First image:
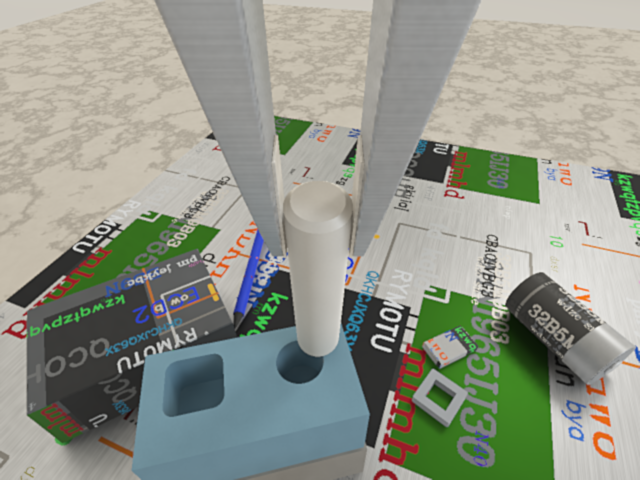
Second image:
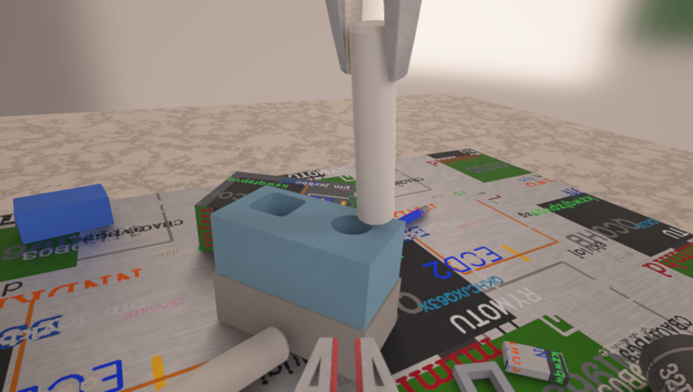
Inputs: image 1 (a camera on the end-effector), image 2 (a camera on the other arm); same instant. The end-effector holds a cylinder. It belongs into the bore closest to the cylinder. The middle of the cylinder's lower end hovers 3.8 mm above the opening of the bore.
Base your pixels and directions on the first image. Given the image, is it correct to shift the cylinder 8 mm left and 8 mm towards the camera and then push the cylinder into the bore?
No. Tilt the cylinder's top 10.5° away from the camera, pivoting on its lower end. Then make that move, and slide it straight in.
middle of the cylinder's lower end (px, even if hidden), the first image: (317, 337)
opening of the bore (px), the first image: (299, 361)
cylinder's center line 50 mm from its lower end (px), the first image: (317, 280)
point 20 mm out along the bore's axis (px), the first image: (297, 334)
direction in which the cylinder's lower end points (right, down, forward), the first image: [0.00, 0.60, 0.80]
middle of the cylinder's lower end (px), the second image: (375, 216)
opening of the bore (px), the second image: (351, 224)
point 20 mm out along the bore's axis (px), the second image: (354, 187)
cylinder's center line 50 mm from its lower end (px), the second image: (374, 122)
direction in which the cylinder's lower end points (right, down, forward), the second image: [0.05, 0.84, 0.54]
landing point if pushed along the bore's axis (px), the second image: (375, 223)
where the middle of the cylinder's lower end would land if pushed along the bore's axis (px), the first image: (318, 342)
